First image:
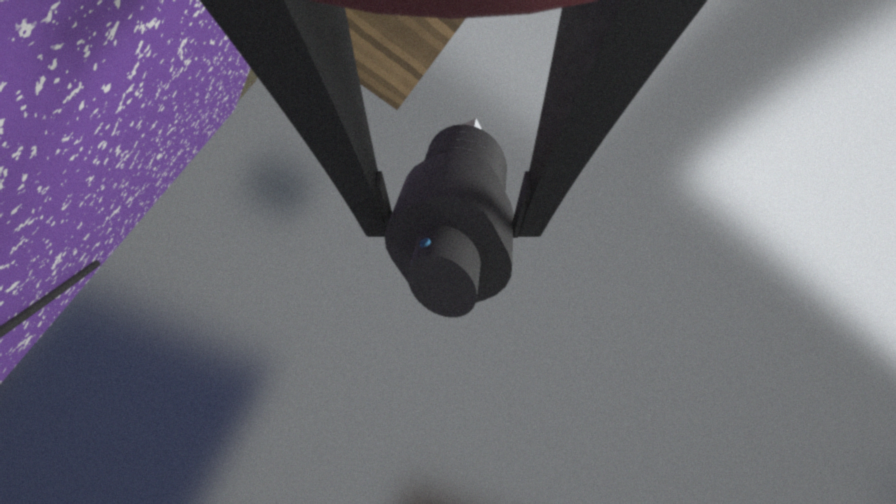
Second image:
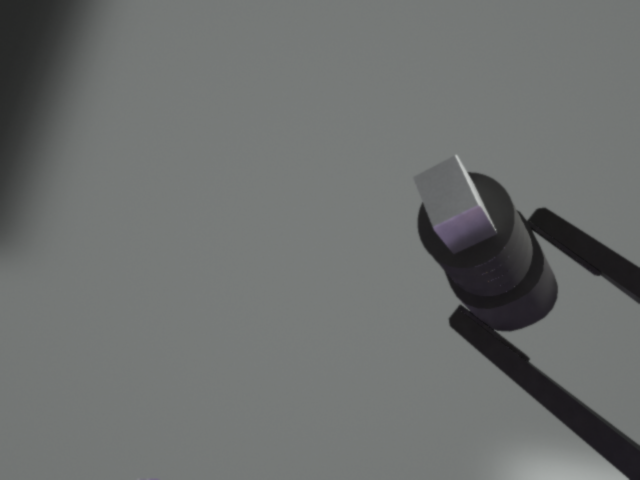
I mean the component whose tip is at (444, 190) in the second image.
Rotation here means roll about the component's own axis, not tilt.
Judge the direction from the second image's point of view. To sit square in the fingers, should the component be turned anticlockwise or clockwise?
Anticlockwise
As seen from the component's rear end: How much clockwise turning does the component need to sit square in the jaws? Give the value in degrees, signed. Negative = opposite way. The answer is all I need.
27.0
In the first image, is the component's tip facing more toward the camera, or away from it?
Away
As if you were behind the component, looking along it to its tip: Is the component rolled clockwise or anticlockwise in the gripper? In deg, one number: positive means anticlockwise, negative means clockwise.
27.0
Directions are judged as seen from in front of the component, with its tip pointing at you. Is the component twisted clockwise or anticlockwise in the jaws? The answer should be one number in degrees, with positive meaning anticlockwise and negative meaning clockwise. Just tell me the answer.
-27.0
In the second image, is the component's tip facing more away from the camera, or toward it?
Toward
